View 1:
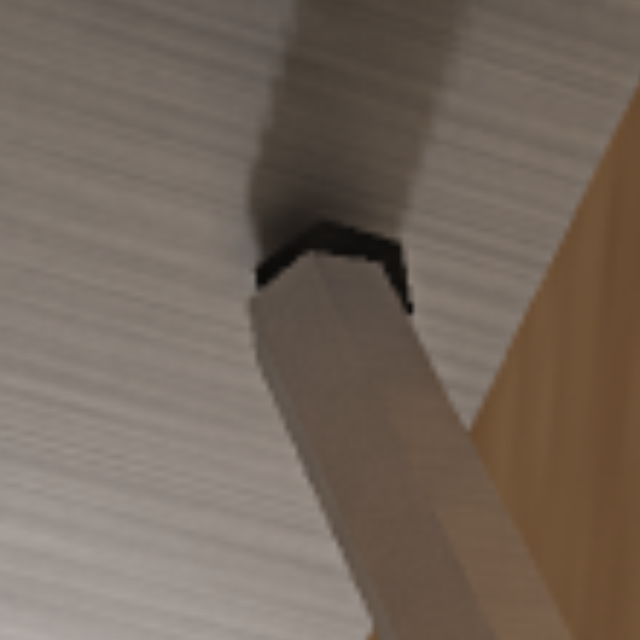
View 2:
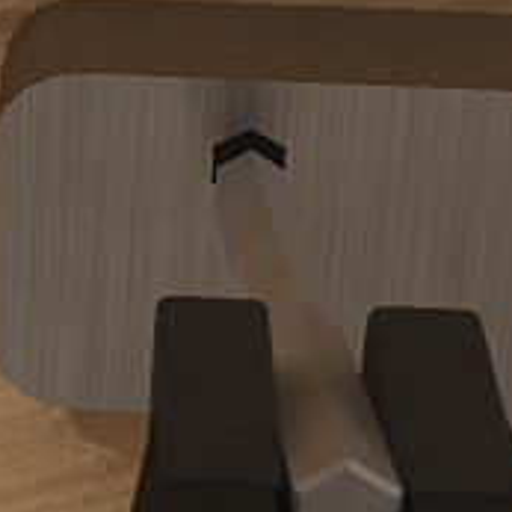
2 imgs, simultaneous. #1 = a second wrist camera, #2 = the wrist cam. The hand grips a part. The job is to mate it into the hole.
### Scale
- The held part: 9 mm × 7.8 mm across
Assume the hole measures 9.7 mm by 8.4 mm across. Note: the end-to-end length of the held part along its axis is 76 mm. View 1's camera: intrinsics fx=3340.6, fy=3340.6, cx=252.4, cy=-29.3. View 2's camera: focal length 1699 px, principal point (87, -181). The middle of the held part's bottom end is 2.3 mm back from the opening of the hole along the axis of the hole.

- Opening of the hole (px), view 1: (334, 291)
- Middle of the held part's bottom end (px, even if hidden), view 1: (315, 307)
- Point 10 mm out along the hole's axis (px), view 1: (352, 393)
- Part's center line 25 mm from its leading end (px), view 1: (461, 612)
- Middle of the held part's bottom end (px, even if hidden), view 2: (249, 186)
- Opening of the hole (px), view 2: (248, 165)
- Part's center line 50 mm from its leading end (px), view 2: (301, 368)
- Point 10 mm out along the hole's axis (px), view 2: (255, 211)
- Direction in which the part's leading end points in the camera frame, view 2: [0.00, -0.10, 1.00]
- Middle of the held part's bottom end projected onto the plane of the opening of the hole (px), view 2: (247, 176)
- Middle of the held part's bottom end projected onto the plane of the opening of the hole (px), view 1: (311, 284)
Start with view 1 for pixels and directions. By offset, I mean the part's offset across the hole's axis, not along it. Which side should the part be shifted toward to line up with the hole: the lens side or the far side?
the far side
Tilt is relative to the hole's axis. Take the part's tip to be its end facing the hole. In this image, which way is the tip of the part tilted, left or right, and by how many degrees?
Left, 10 degrees
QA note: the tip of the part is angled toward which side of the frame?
Left
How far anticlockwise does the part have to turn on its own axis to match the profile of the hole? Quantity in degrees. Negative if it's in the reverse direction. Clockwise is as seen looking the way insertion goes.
0
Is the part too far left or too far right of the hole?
left
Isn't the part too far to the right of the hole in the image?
No
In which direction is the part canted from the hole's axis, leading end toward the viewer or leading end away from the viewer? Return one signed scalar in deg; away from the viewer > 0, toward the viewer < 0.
-7
